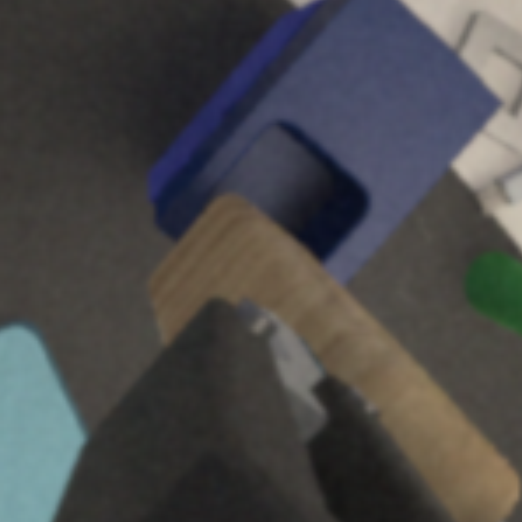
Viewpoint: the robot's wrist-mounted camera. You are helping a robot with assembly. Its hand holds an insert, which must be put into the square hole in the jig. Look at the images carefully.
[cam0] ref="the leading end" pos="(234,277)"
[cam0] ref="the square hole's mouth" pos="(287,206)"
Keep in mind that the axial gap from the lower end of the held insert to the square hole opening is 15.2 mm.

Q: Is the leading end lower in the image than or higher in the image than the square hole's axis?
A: Lower
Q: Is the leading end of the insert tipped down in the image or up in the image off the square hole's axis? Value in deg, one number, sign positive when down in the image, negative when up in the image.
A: -4
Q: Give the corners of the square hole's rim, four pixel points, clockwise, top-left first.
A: (279,113), (377,201), (292,296), (193,214)
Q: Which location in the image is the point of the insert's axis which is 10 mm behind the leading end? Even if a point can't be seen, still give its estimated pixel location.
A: (241,289)
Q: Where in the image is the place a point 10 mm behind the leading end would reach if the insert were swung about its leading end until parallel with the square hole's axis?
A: (238,286)
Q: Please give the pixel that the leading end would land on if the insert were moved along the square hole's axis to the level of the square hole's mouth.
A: (228,265)
